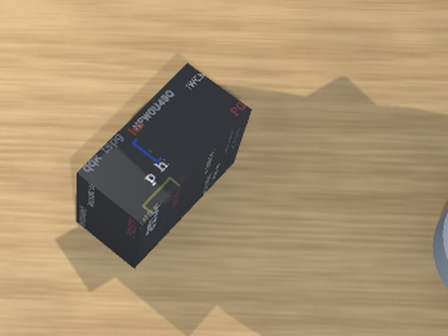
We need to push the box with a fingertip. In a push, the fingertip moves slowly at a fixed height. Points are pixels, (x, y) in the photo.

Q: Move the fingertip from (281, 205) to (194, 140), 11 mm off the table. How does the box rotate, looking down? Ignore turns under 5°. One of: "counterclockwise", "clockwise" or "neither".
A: counterclockwise
